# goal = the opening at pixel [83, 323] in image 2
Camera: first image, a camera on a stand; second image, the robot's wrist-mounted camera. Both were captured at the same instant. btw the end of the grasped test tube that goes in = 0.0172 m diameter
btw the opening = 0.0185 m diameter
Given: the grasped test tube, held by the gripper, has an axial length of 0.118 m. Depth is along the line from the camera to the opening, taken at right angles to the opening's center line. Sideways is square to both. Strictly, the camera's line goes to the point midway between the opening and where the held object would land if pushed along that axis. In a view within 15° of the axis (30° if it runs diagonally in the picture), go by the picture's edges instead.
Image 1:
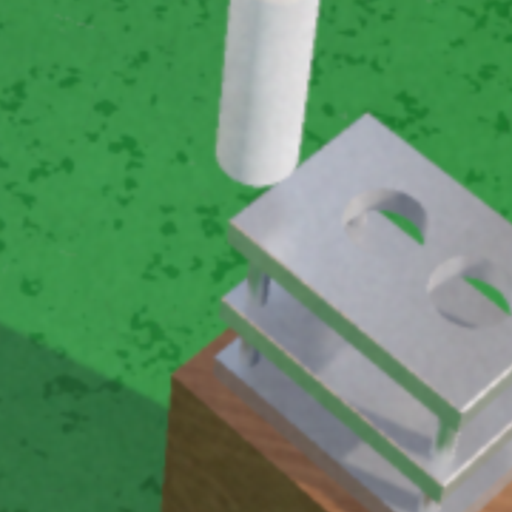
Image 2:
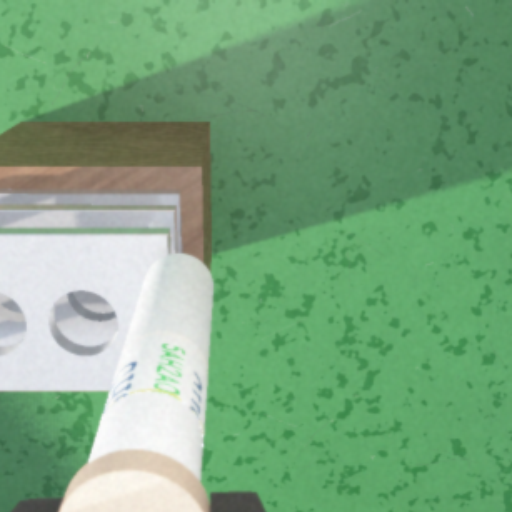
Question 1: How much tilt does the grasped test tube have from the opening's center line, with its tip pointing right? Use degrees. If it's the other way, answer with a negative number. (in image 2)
0.0
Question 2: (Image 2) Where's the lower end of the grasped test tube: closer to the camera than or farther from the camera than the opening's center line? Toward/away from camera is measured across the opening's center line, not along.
Closer
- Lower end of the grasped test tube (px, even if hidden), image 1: (256, 156)
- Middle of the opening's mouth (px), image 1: (386, 222)
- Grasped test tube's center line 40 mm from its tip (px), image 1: (270, 33)
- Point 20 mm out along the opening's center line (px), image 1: (396, 165)
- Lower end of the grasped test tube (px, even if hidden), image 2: (179, 285)
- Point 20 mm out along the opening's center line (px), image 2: (71, 350)
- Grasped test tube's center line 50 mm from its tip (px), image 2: (166, 357)
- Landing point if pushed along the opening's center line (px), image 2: (181, 275)
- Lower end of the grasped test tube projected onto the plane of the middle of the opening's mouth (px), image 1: (253, 184)
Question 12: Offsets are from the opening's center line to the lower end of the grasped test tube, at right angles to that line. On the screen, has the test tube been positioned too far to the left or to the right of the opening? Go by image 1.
It has been positioned too far to the left.
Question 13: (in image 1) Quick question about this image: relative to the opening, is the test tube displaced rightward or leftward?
It's displaced leftward.
